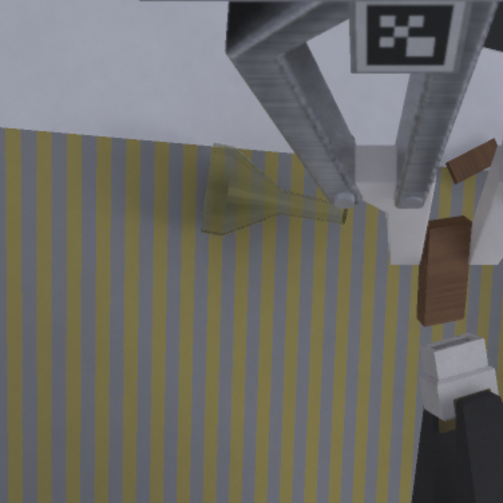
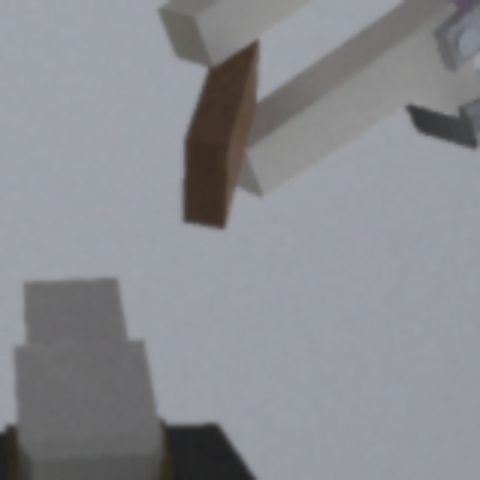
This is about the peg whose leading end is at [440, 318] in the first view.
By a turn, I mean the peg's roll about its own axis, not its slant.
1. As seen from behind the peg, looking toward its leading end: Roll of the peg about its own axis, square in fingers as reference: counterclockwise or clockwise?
counterclockwise
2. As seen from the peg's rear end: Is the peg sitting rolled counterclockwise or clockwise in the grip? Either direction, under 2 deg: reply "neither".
counterclockwise
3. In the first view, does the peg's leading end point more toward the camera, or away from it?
away
